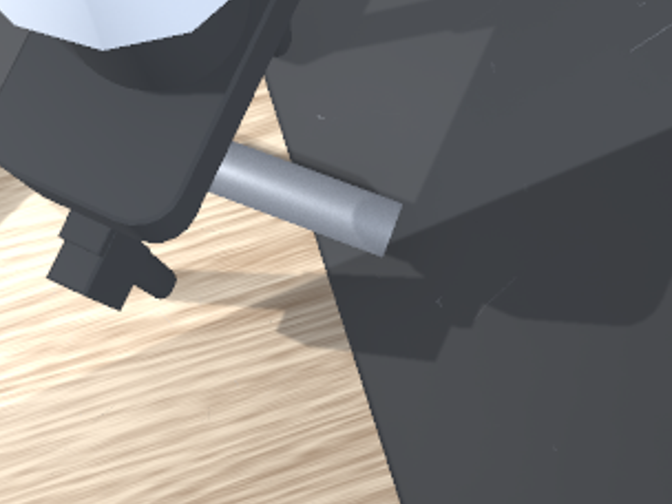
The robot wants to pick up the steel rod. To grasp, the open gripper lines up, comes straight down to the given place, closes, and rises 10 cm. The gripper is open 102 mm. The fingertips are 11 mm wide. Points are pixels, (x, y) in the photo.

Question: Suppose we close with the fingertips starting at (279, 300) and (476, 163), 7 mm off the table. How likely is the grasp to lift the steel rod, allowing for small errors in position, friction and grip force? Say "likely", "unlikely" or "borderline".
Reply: borderline
